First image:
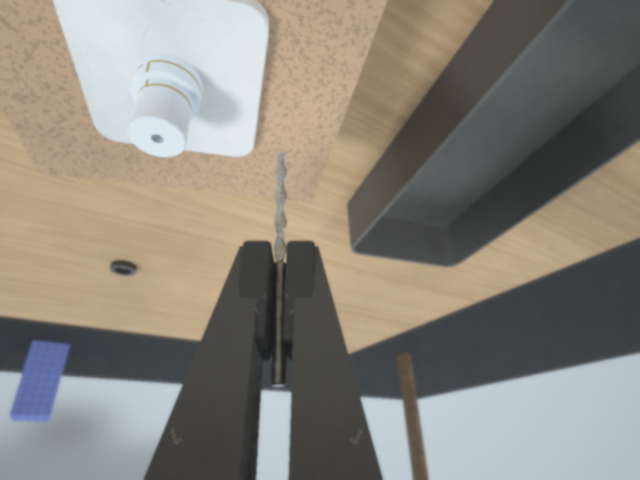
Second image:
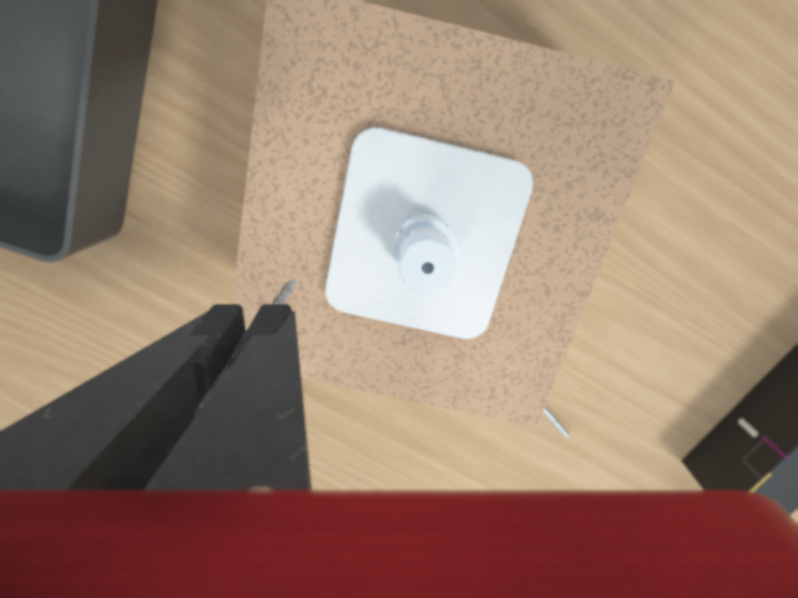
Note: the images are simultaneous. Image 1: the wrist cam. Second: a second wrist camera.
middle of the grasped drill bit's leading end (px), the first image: (281, 154)
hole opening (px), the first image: (157, 138)
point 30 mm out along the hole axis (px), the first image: (137, 229)
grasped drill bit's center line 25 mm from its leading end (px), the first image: (280, 234)
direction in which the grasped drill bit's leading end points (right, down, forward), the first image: [-0.03, -0.87, 0.49]
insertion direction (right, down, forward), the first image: [-0.03, -0.87, 0.49]
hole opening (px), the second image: (427, 268)
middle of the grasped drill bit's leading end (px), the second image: (291, 283)
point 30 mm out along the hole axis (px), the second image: (433, 309)
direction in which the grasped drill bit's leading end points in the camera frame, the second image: [0.03, -0.37, 0.93]
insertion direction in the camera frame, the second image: [0.03, -0.37, 0.93]
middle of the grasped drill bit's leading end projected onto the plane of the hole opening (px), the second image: (298, 273)
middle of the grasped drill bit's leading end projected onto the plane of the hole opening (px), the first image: (281, 131)
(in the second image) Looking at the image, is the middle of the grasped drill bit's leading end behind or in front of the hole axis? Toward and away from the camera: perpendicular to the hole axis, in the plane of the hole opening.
behind
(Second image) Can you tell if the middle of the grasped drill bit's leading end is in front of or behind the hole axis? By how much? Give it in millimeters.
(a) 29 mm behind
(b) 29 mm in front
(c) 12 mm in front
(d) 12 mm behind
d
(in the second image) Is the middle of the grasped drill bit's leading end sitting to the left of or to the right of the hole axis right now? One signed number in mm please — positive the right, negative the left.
-33
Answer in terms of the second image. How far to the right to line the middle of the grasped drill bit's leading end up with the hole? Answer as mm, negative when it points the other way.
33
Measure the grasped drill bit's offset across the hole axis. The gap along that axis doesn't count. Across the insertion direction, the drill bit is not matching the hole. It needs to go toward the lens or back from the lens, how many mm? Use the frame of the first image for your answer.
Back from the lens, 12 mm.
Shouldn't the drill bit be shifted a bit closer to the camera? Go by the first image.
No
